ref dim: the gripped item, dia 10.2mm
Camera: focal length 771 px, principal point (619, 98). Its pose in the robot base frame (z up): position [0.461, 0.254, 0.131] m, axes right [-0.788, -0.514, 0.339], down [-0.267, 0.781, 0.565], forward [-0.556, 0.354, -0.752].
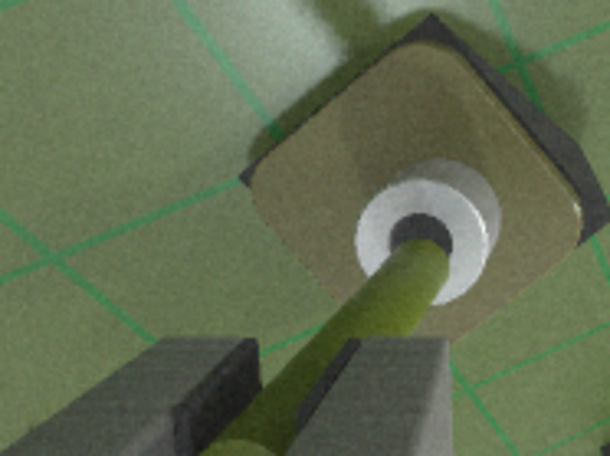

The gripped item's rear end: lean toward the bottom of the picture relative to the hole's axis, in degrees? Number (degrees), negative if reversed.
0

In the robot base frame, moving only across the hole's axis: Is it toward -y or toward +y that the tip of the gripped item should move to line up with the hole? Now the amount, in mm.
-y, 3.3 mm

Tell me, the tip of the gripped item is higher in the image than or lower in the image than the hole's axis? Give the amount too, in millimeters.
Lower, 3.9 mm

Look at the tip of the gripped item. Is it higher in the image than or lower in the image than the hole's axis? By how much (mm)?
Lower, 3.9 mm

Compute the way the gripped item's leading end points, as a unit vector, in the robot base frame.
[-0.55, 0.19, -0.82]

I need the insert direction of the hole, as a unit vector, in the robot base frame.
[-0.51, 0.21, -0.83]

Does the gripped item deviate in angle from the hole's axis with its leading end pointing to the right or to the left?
Right

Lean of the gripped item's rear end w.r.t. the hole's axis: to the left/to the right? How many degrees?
Left, 3°

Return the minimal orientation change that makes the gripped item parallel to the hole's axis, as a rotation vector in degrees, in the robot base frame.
[1, -2, -1]

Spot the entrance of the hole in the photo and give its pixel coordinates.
(420, 244)

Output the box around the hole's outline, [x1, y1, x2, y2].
[388, 213, 452, 274]

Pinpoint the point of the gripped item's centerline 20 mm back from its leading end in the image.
(377, 320)

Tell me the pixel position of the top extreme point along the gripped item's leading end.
(419, 238)

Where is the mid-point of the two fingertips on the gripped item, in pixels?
(309, 414)

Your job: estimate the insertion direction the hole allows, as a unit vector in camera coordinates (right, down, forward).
[0.01, -0.17, 0.99]

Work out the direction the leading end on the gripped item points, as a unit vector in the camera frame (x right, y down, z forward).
[0.06, -0.17, 0.98]

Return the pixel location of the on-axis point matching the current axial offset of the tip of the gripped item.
(419, 244)

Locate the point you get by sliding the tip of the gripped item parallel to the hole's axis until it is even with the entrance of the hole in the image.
(421, 266)

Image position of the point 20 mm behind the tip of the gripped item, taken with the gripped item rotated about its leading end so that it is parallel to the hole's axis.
(383, 320)

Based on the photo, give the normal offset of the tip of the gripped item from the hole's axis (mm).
3.9 mm
